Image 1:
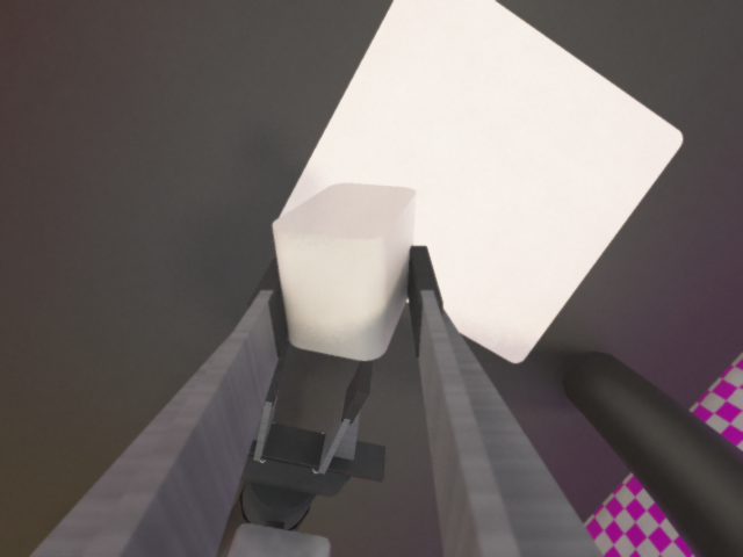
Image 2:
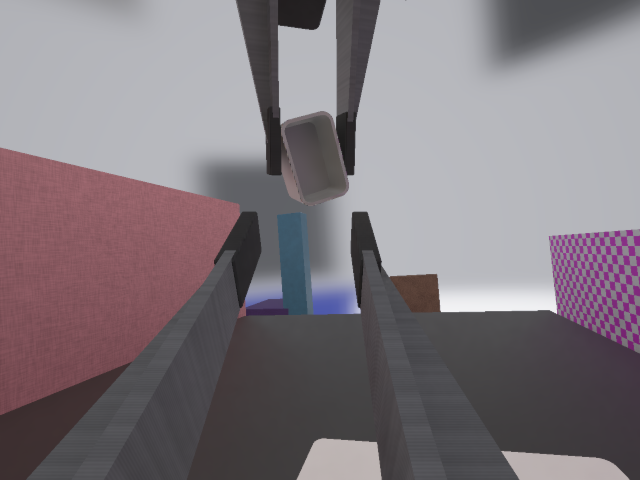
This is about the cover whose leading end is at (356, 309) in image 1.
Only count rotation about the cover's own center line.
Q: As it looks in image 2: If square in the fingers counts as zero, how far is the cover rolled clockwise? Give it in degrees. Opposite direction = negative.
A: -16
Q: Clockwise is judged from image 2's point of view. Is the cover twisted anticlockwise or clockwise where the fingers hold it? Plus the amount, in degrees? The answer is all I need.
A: Anticlockwise, 16°
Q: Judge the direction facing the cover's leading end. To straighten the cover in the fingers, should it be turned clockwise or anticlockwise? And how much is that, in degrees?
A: Clockwise, 16°
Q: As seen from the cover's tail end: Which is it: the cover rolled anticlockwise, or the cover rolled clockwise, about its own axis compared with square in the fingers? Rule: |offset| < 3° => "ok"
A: Clockwise
